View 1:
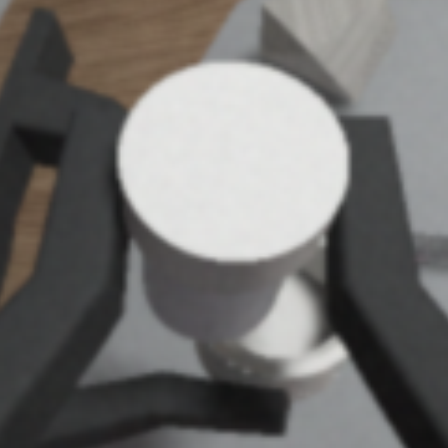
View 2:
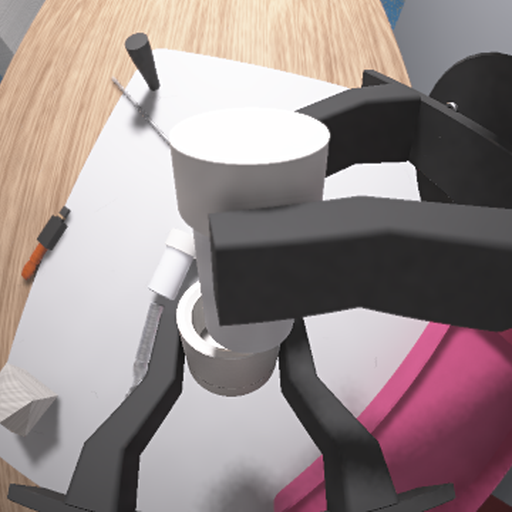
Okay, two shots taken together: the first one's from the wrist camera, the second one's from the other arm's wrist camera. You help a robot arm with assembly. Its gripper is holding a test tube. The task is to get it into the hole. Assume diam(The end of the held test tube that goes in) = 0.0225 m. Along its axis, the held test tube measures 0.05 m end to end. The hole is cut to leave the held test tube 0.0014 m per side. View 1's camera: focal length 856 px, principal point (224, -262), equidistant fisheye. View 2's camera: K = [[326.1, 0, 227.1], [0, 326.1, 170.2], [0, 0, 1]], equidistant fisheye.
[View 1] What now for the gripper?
Swing the test tube's tail end 3 degrees left, pivoting on its leading end. Move the test tube 12 mm right and 4 mm to the far side. Then guide it straight in.

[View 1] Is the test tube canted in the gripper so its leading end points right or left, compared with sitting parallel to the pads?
Left
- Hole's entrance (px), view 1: (282, 291)
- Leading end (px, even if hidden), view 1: (211, 282)
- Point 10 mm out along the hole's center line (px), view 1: (286, 275)
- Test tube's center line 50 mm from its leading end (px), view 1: (234, 156)
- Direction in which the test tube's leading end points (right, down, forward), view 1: [-0.07, 0.81, 0.58]
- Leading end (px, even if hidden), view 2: (249, 319)
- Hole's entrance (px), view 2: (231, 311)
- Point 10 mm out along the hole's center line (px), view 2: (230, 291)
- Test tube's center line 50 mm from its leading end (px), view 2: (249, 130)
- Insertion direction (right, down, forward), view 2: [0.02, 0.87, 0.50]
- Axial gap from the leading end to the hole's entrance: 14 mm
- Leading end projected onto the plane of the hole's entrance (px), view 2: (247, 344)
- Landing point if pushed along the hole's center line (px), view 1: (211, 303)
